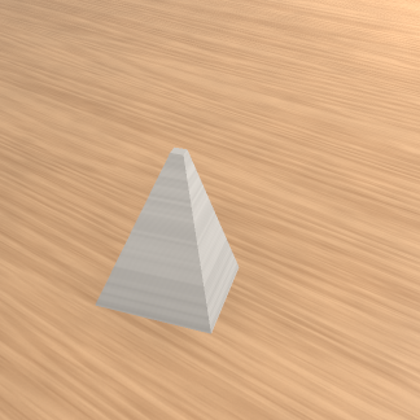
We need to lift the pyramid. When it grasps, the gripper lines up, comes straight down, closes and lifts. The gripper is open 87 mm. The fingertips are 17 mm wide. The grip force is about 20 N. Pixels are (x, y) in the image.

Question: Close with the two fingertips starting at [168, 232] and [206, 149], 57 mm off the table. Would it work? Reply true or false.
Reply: true
